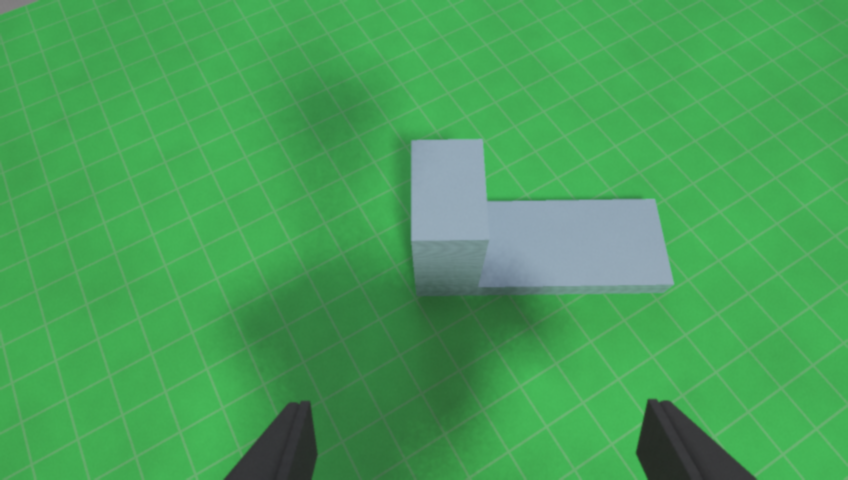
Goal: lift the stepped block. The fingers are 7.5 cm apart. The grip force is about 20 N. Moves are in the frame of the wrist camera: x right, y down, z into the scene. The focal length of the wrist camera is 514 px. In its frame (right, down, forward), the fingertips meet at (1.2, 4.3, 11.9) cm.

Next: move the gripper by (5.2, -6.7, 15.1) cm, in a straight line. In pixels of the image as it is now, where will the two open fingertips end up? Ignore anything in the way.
(474, 194) and (617, 192)

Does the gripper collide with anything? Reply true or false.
true

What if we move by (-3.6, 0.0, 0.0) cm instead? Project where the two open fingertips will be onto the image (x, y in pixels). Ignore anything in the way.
(159, 427) and (483, 425)

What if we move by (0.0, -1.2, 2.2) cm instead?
(331, 354) and (606, 352)

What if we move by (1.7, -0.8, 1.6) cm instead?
(392, 375) and (679, 373)

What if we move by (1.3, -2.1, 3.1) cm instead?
(382, 315) and (641, 313)
